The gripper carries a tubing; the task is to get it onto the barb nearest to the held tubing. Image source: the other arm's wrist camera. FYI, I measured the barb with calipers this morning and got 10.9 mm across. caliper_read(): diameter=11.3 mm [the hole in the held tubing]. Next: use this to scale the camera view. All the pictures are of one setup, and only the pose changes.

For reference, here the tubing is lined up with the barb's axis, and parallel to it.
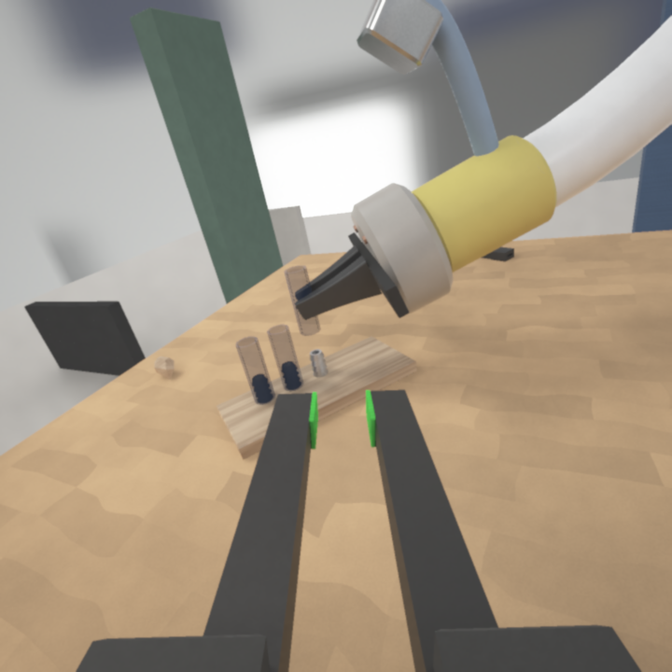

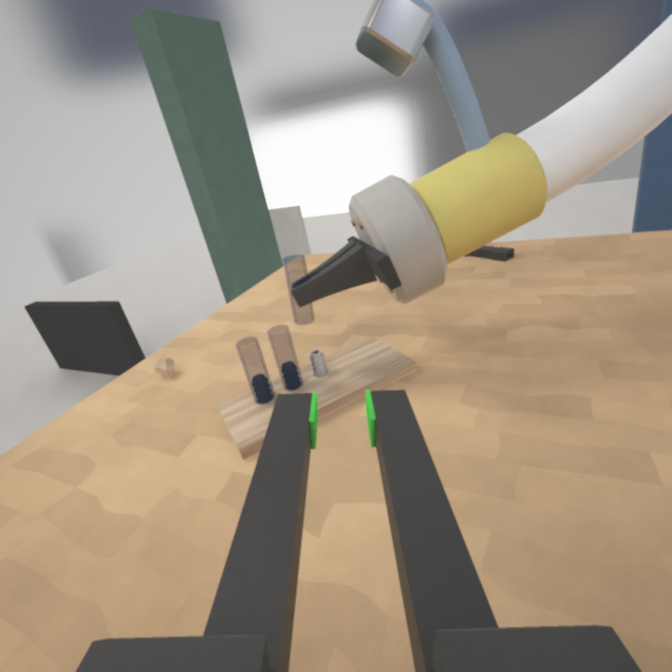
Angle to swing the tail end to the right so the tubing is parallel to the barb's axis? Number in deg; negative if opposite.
-4.0
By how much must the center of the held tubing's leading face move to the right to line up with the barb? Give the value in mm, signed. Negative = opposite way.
+2.2
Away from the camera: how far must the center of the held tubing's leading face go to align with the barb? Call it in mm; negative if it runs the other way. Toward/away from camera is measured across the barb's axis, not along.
-4.7
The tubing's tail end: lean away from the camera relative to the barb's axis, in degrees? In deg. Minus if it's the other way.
0.0
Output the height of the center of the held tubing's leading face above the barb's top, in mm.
22.6 mm

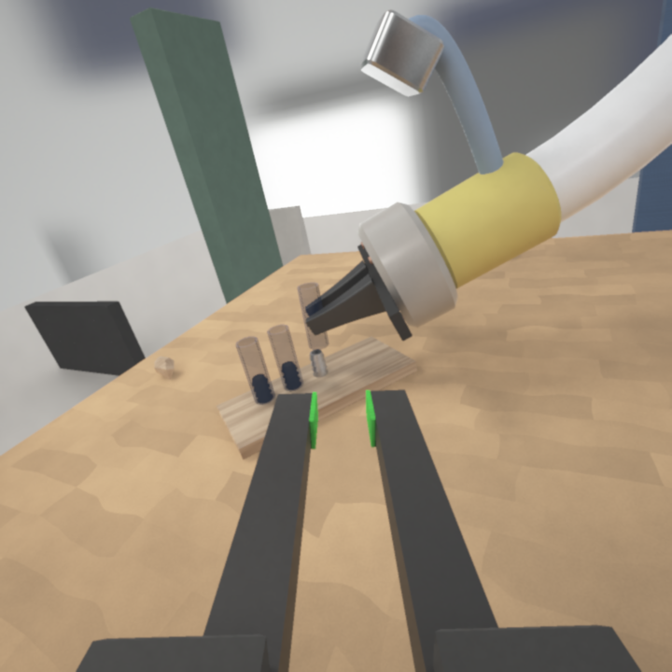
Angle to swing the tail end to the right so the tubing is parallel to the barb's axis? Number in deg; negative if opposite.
-2.6
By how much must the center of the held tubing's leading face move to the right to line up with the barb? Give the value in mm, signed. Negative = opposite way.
-3.4
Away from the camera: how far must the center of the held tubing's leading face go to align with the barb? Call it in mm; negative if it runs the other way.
-4.1
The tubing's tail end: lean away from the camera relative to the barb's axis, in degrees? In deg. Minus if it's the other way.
+2.1
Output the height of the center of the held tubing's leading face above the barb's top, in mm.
2.3 mm

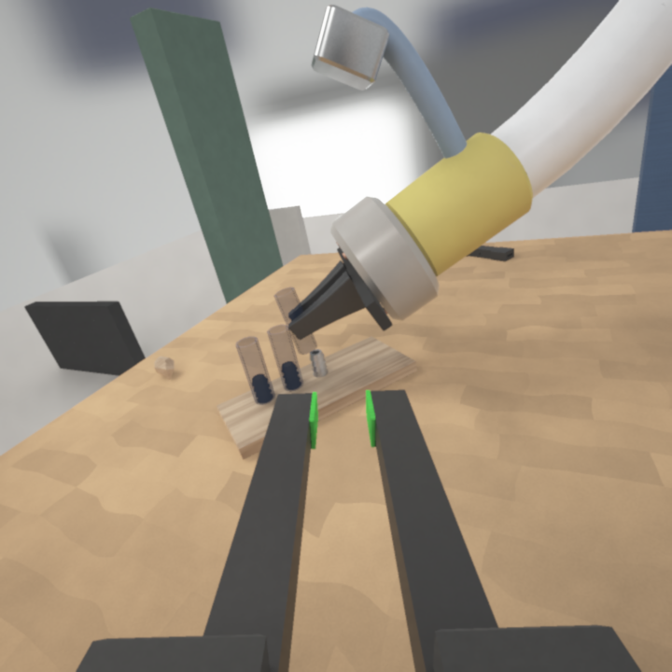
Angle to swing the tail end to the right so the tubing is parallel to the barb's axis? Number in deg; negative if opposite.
+7.7
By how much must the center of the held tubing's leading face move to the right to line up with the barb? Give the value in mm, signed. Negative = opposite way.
+4.5
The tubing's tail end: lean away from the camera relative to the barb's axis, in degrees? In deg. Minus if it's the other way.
+1.4
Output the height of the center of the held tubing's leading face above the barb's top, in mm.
3.7 mm

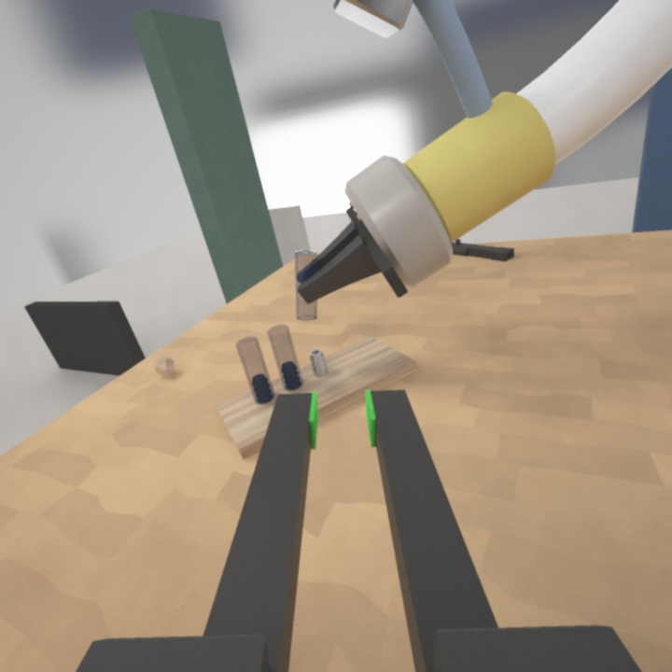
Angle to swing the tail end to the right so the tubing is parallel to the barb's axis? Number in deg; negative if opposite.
-12.5
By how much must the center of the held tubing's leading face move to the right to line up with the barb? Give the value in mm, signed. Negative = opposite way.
+0.2
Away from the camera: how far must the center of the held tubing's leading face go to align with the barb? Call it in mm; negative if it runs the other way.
-2.8
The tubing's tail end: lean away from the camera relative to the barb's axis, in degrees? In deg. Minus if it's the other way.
+9.0
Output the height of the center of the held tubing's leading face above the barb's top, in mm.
25.1 mm

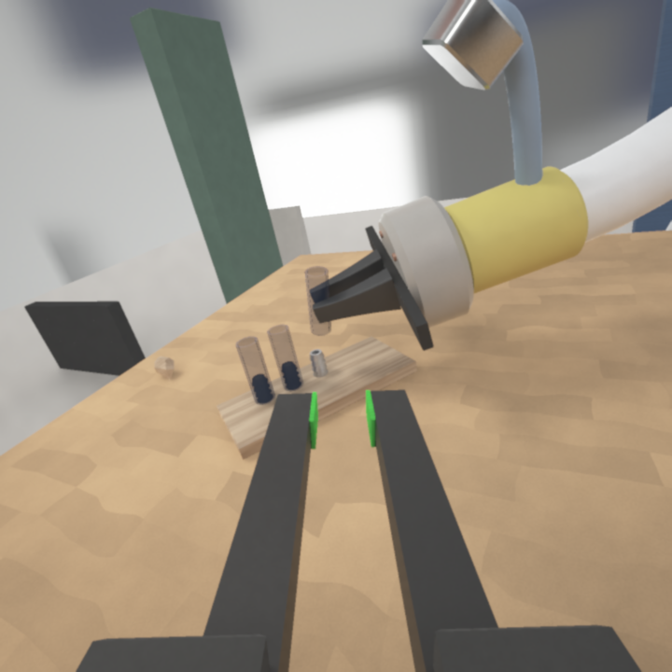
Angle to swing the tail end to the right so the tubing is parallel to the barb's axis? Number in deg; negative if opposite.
-6.8
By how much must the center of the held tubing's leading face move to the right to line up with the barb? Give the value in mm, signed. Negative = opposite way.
-7.1
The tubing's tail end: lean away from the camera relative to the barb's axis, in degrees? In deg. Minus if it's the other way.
-10.8
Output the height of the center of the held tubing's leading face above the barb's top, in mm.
15.8 mm

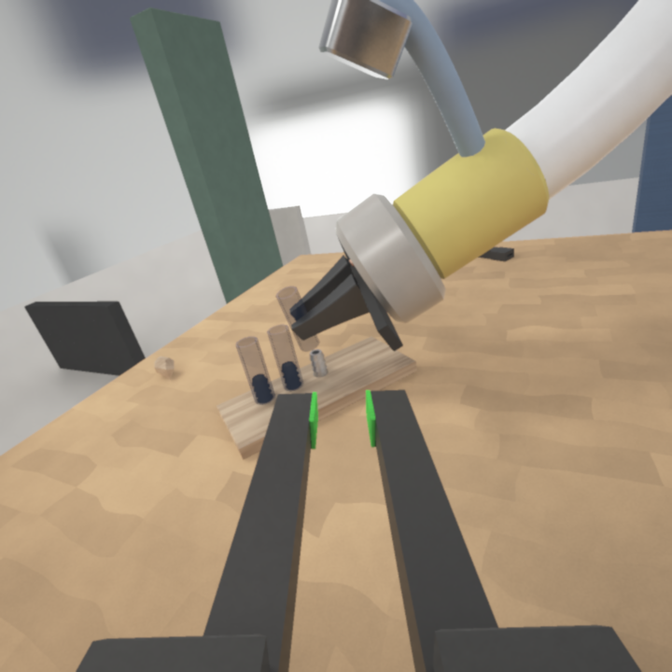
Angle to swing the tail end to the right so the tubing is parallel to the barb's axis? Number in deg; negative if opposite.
+8.1
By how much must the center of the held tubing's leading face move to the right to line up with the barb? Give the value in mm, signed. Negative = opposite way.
+2.6
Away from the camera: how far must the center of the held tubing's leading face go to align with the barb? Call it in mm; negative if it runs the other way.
-0.5
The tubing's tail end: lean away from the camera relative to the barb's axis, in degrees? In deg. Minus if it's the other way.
-9.4
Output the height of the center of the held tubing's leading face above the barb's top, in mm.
6.3 mm

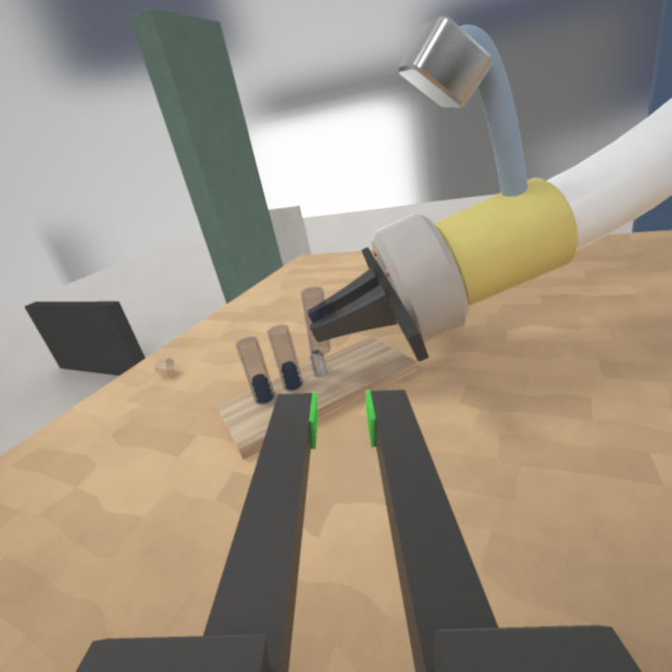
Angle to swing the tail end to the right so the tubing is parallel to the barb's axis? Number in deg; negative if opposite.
-4.2
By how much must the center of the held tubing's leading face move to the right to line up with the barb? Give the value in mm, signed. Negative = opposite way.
-3.7
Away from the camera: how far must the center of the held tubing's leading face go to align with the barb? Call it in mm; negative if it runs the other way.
+4.6
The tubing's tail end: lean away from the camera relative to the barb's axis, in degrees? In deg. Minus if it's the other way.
-5.5
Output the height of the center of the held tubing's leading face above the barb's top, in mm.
3.3 mm
